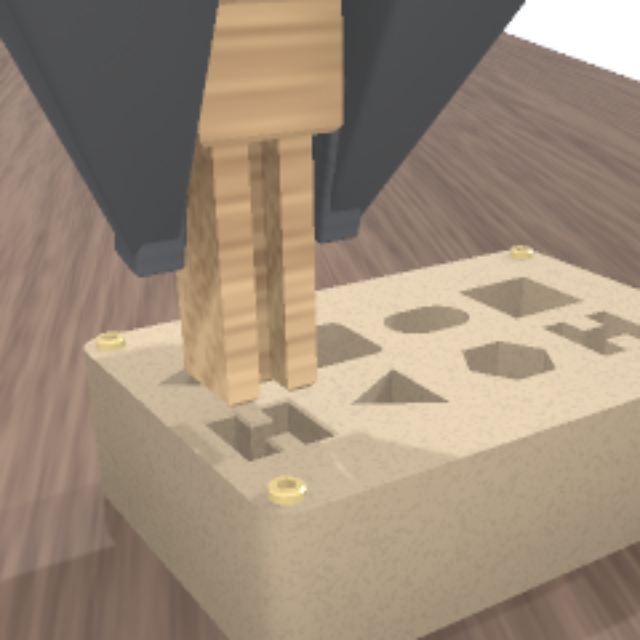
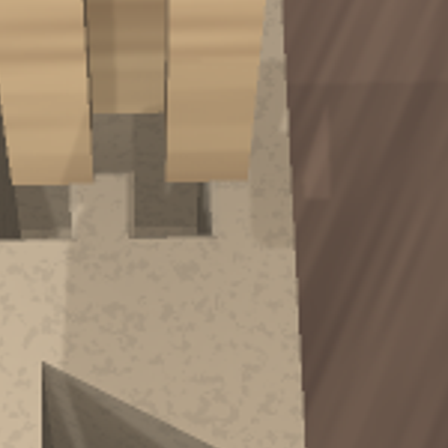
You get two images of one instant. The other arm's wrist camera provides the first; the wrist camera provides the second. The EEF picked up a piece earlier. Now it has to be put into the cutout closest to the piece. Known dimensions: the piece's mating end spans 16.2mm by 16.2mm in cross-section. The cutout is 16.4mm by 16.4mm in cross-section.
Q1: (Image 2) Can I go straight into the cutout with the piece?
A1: No. Shift the piece 2.1 mm left and 2.1 mm farther from the camera. Then push it straight in.
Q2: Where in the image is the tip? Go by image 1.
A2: (250, 382)
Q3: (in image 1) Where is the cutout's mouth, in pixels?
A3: (269, 427)
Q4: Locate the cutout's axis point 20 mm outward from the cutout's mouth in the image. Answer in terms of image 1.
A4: (264, 317)
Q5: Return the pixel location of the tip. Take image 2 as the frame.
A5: (128, 92)
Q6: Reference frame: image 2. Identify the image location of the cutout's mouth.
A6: (101, 138)
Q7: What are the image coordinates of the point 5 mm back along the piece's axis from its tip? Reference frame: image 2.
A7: (127, 46)
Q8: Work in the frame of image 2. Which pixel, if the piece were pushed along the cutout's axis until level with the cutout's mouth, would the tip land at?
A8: (129, 161)
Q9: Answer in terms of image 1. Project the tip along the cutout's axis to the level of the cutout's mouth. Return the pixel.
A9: (253, 426)
